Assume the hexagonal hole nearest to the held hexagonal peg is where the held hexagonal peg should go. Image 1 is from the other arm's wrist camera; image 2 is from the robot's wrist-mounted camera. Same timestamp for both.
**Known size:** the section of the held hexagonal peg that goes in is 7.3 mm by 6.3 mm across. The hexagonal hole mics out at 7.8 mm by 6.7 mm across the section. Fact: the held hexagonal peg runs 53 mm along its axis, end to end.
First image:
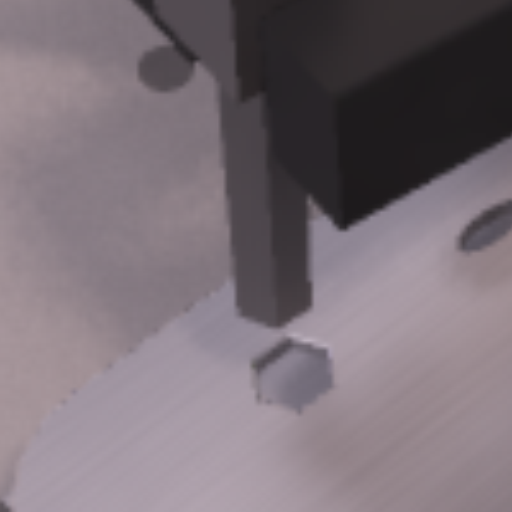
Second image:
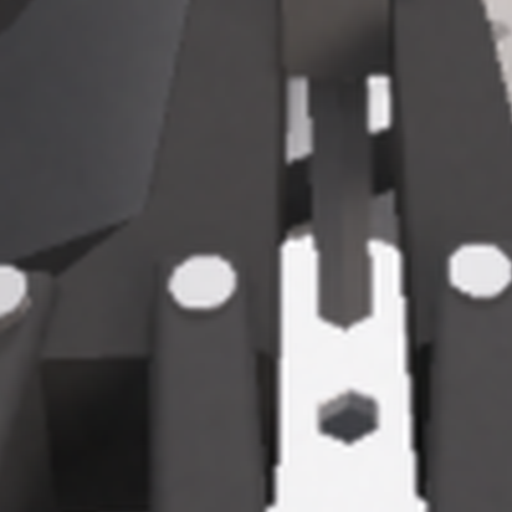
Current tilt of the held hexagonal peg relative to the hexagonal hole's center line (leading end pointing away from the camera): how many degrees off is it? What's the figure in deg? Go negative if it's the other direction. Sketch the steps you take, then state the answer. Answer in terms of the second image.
Leading end at (344, 305)
30 mm back along its center line: (339, 100)
If it were straight, that would be at (339, 76)
The difference has a component of 22.0 px nearer to the camera
At about 6.0 px/mm, that's 22.0 / 6.0 = 3.7 mm
Its top leans asin(3.7 / 30) = 7° that way, so its leading end points further from the camera
Answer: 7
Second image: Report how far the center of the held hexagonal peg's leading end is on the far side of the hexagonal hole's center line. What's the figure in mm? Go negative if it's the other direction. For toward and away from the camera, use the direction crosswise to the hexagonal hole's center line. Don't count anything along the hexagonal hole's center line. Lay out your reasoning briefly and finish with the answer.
The second image: leading end at (344, 305), hexagonal hole at (348, 415)
The first image: leading end at (272, 295), hexagonal hole at (293, 372)
Let g be the gap along the axis, d the offset away from the second image's camera, and s the offset to the right in the second image
s ≈ -0.2 mm
In the second image it looks 10.7 mm out along the axis: 0.69 g + 0.73 d = 10.7
In the first image it looks 0.2 mm across the axis (right is positive): -0.93 d - 0.37 s = 0.2
Solving: g = 15.7 mm, d = -0.1 mm
Answer: -0.1
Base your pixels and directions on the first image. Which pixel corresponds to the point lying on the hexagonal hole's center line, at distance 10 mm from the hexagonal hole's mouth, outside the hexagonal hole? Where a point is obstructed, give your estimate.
(279, 325)
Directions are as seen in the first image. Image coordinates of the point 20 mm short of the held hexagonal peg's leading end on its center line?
(264, 164)
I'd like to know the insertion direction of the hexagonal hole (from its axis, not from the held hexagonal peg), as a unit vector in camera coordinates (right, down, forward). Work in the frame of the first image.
[-0.05, 0.46, 0.89]
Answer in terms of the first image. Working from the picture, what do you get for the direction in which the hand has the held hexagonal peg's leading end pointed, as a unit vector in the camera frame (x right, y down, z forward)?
[-0.14, 0.52, 0.84]
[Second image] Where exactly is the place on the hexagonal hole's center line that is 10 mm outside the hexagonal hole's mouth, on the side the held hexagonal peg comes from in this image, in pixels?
(346, 346)
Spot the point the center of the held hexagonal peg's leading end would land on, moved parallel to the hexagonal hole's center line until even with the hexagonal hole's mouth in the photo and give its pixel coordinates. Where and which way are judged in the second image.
(347, 416)
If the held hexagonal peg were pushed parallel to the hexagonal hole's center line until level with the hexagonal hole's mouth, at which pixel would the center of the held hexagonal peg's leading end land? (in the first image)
(295, 372)
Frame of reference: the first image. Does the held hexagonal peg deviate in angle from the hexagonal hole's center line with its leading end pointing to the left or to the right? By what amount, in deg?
7° left
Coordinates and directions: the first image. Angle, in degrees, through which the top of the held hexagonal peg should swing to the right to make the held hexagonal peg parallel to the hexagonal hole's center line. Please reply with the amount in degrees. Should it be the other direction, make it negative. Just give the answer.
-7
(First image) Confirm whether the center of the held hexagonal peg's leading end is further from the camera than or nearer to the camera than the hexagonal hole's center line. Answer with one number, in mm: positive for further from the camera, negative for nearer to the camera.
-0.1
